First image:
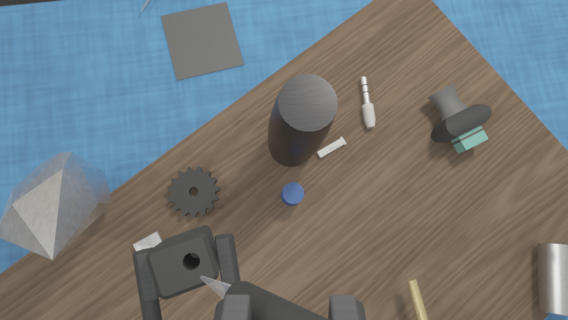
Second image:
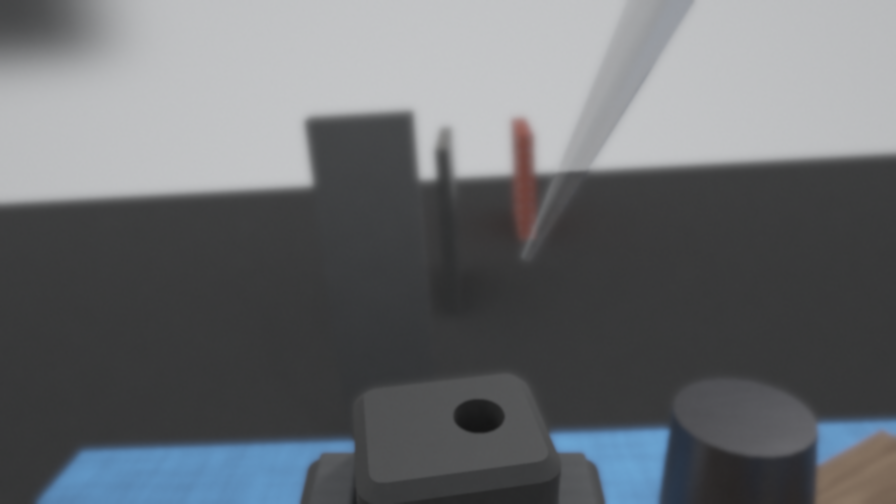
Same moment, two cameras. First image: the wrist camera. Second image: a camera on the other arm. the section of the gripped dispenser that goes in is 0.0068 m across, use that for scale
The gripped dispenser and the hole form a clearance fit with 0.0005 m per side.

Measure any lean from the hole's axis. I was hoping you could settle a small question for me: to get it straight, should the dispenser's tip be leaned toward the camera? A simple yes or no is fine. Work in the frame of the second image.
Yes
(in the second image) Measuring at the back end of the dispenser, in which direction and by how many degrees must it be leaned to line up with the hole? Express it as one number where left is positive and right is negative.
+22.0°
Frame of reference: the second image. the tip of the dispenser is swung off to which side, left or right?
left
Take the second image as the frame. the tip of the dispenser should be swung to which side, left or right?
right
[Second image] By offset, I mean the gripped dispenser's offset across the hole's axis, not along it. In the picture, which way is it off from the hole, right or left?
right
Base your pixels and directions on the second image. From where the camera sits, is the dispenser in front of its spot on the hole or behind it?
in front
